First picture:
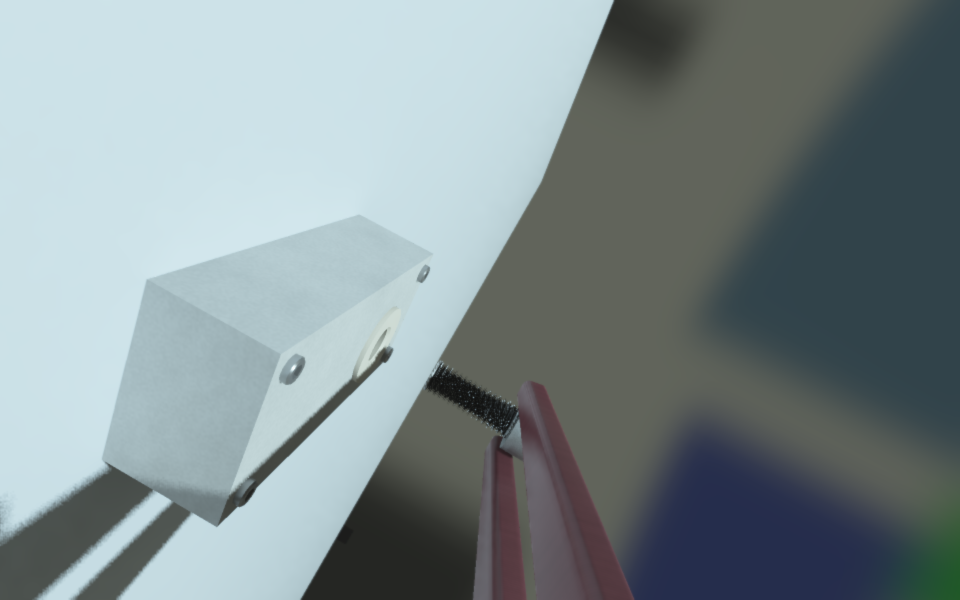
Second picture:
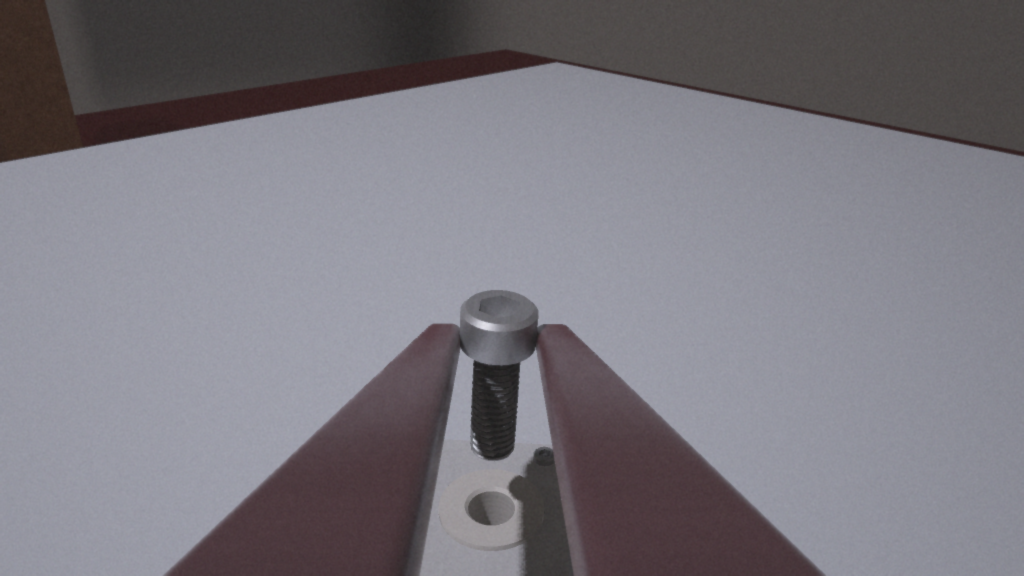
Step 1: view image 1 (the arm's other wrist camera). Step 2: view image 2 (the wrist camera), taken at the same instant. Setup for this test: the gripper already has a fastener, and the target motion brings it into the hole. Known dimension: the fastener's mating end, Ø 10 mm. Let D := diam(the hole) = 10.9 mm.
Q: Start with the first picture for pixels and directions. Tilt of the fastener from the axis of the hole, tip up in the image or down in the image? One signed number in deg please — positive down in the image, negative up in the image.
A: -1.9
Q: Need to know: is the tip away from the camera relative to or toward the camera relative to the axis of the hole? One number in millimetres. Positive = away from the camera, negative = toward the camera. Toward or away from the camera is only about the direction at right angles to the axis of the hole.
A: -0.1
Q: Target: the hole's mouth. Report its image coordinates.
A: [379, 345]
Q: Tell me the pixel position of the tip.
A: [431, 374]
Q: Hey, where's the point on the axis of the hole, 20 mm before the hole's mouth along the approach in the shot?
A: [439, 379]
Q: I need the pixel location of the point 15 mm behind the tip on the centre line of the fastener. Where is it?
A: [476, 401]
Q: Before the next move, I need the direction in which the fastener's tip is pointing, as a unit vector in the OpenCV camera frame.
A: [-0.86, -0.50, 0.07]
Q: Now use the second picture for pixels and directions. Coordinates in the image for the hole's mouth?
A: [491, 505]
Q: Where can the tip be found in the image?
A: [492, 447]
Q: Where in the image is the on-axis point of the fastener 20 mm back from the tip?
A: [496, 372]
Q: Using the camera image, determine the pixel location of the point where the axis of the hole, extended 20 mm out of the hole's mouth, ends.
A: [492, 437]
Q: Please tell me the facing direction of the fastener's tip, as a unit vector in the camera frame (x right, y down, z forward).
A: [-0.05, 0.88, 0.48]
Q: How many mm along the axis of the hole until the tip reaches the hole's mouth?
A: 17.3 mm
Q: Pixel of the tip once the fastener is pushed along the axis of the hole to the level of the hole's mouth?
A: [491, 505]
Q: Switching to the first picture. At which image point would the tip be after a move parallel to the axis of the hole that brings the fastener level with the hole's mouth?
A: [379, 345]
